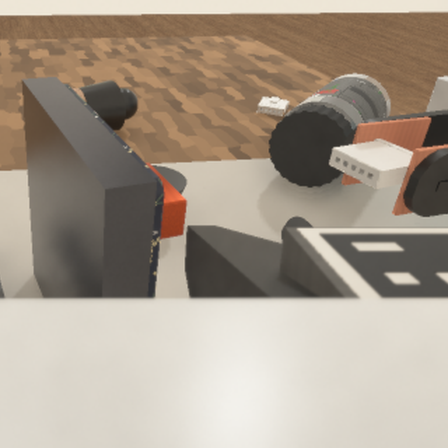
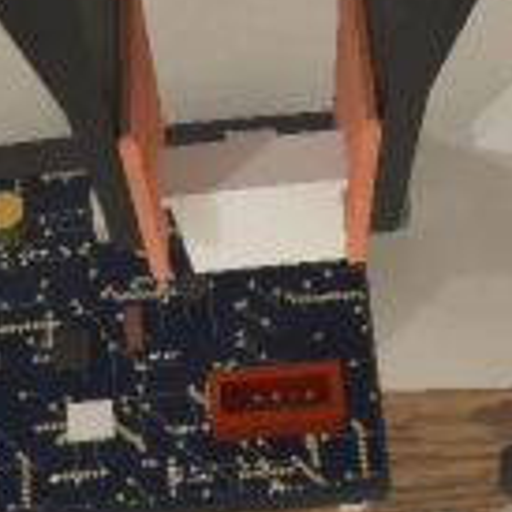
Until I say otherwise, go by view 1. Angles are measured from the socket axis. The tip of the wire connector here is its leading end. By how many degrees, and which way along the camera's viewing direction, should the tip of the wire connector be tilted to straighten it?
4° away from the camera

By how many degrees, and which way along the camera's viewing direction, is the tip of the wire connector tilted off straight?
4° toward the camera

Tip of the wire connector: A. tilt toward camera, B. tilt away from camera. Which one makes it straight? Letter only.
B
